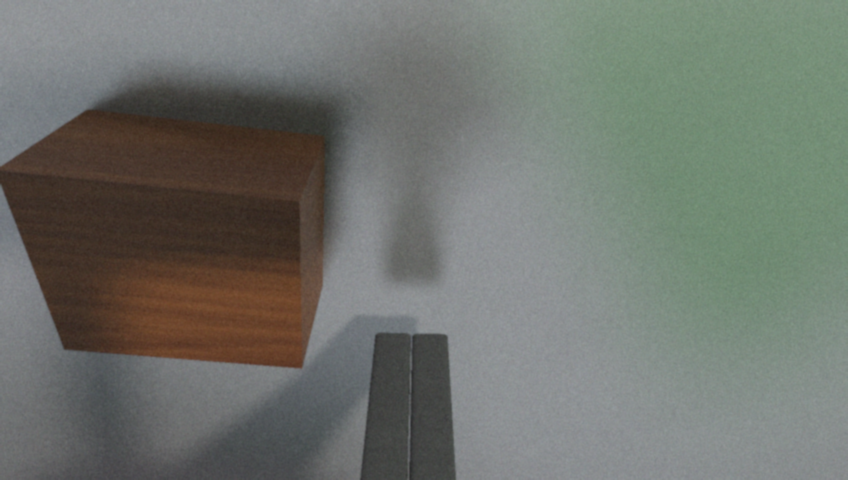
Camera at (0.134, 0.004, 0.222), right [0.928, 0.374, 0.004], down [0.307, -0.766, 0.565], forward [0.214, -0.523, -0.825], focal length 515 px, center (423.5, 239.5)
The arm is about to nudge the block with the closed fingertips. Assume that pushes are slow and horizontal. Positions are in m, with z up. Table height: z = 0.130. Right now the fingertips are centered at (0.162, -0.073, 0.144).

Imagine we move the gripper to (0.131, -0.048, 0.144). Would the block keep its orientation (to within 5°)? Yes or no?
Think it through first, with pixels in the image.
The push goes from (411, 350) to (300, 212).
In the image, it goes mostly up.
The center of mass is at (196, 241). Projected to the push's height, it's at (192, 247).
The push's line passes right of the center of mass.
Pushing up, right of the center of mass, turns it counterclockwise.
Answer: No

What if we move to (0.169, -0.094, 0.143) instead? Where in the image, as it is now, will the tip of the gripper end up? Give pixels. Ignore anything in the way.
(403, 411)

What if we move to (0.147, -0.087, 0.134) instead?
(330, 339)
